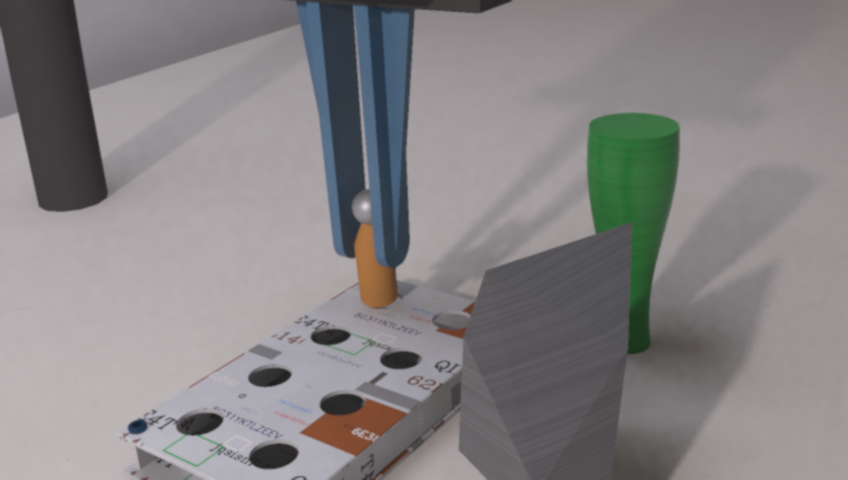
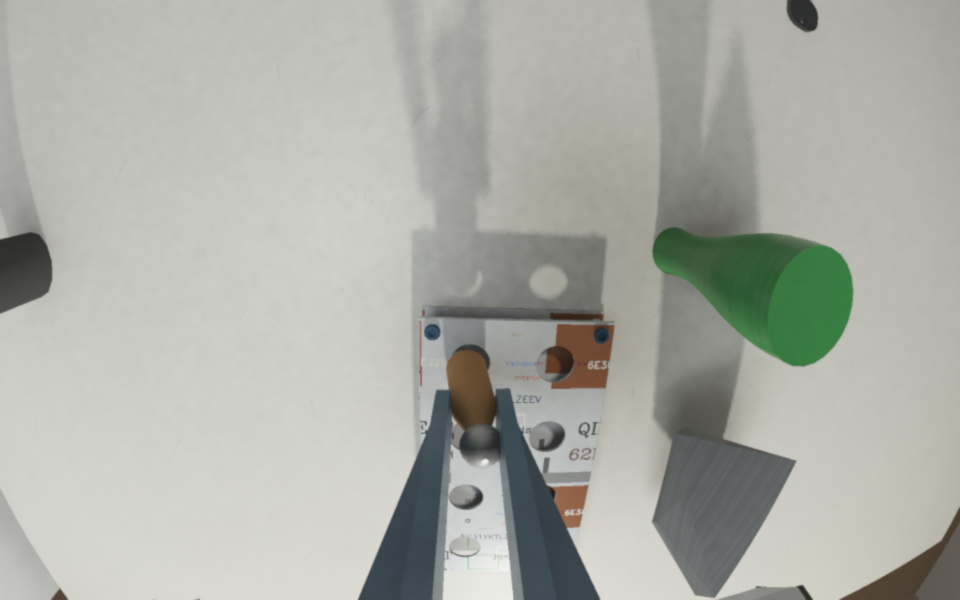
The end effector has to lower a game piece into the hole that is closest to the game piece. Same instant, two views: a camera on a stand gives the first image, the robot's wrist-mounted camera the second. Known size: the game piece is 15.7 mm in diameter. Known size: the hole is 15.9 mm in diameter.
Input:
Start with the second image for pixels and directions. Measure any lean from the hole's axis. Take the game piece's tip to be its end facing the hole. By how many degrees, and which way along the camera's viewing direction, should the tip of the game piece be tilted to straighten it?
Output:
10° away from the camera
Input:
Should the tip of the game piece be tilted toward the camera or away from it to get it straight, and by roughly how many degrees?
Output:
Away from the camera, 10°
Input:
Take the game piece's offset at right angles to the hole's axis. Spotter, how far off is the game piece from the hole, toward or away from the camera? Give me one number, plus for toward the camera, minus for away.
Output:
-0.9 mm
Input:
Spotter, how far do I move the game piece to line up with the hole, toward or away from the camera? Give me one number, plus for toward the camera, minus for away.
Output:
+0.9 mm
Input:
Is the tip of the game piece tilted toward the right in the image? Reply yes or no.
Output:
no
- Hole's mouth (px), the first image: [383, 300]
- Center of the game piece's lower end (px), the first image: [379, 296]
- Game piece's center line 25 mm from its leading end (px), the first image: [374, 248]
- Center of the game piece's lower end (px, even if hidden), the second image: [465, 366]
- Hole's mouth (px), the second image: [470, 363]
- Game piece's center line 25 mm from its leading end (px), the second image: [473, 406]
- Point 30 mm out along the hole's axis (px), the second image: [470, 398]
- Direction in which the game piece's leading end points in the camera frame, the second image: [-0.13, -0.44, 0.89]
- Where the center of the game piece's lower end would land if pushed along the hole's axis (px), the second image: [465, 365]
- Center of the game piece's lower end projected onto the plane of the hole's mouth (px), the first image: [379, 300]
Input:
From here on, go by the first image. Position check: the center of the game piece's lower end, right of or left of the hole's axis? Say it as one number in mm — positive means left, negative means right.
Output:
1.8
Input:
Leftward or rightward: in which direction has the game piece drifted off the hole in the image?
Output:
Leftward
